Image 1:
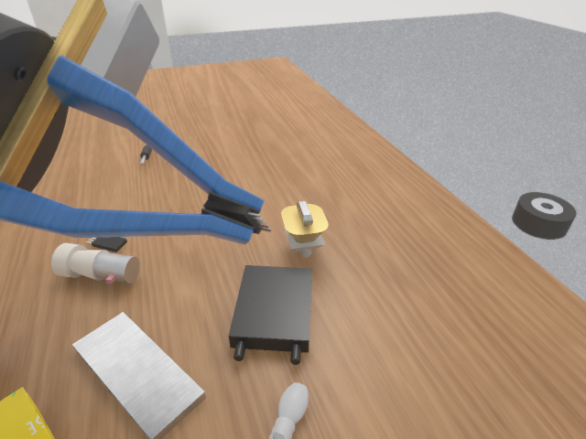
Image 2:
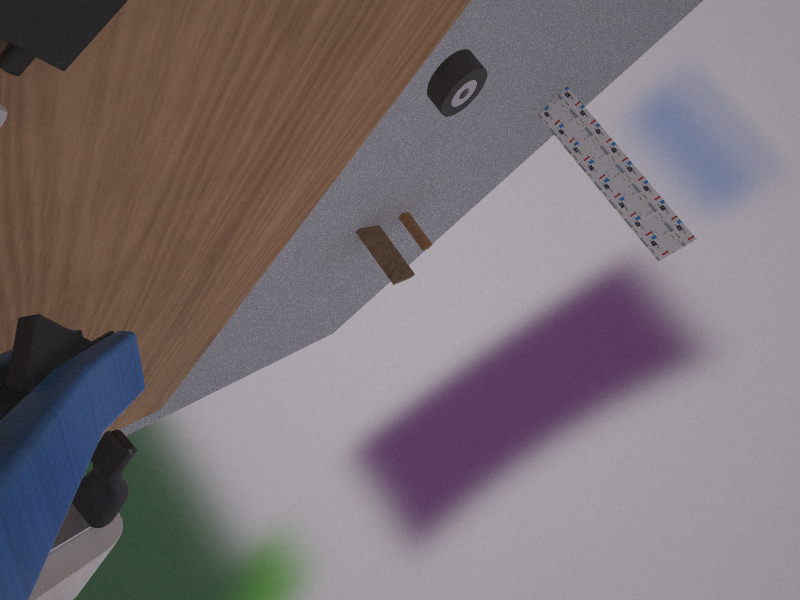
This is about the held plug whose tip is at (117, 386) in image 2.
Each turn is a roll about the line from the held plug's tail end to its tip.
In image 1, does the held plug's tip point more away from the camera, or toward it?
Toward

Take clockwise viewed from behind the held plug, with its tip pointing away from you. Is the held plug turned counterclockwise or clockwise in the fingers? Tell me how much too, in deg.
Counterclockwise, 16°

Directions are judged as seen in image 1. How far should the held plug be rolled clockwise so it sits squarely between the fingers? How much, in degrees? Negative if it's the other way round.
-16

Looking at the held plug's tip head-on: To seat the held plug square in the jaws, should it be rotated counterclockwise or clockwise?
Counterclockwise

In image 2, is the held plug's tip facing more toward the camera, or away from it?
Away
